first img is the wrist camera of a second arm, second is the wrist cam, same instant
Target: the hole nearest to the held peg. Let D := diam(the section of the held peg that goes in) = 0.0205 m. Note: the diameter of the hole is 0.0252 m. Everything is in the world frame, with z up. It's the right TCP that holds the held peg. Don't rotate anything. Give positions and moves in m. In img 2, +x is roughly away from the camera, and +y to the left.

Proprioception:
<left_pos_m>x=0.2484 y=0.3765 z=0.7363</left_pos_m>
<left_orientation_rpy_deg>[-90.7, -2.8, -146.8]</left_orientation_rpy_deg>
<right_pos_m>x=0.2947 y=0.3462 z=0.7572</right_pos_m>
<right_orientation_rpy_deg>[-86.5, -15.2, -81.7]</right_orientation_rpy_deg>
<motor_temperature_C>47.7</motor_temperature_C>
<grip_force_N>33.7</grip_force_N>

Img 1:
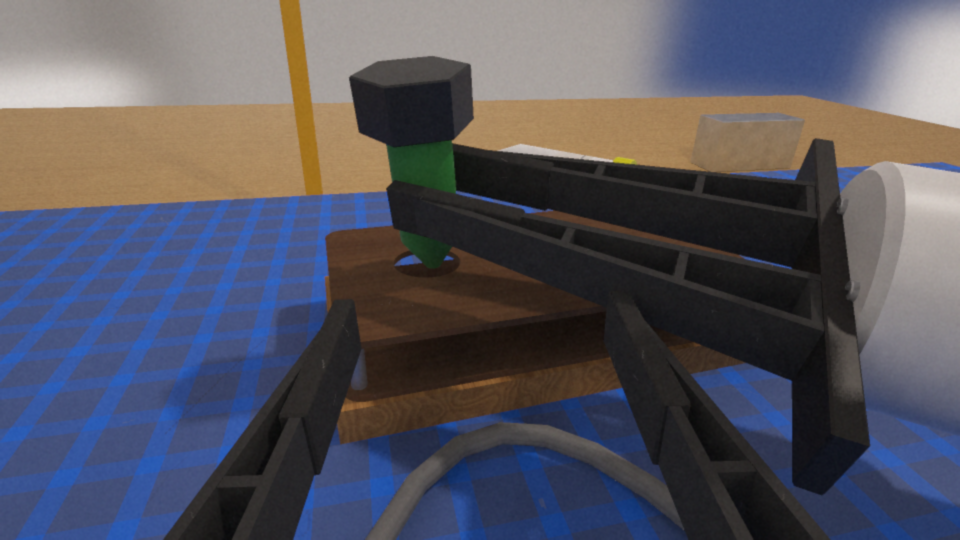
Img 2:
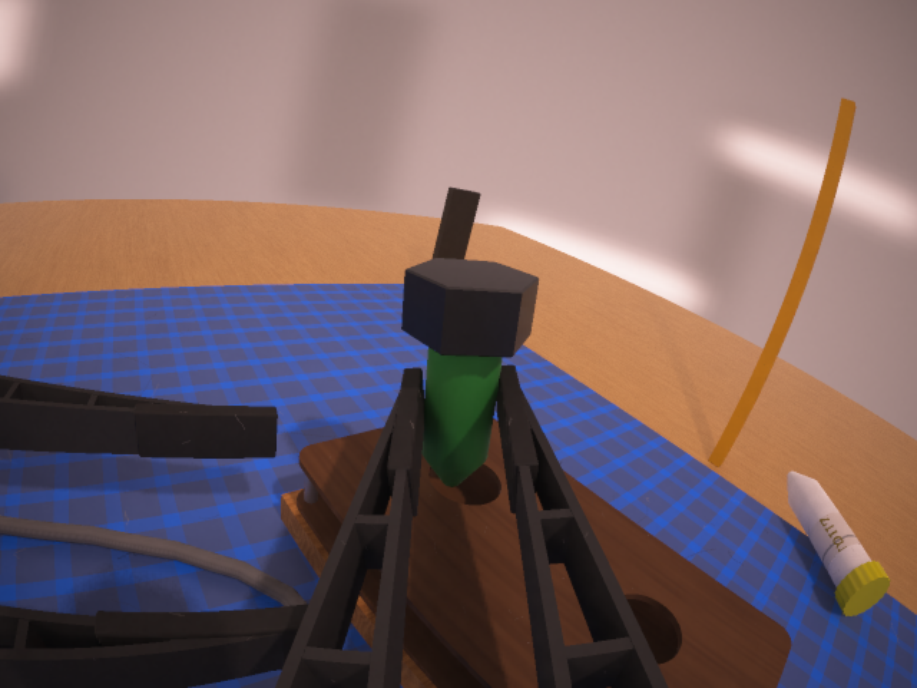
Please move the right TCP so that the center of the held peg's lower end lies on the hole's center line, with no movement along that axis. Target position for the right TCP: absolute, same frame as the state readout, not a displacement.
x=0.3013 y=0.3416 z=0.7572

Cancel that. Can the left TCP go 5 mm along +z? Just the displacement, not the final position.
x=0.0000 y=0.0000 z=0.0050

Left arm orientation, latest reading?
[-90.7, -2.8, -146.8]
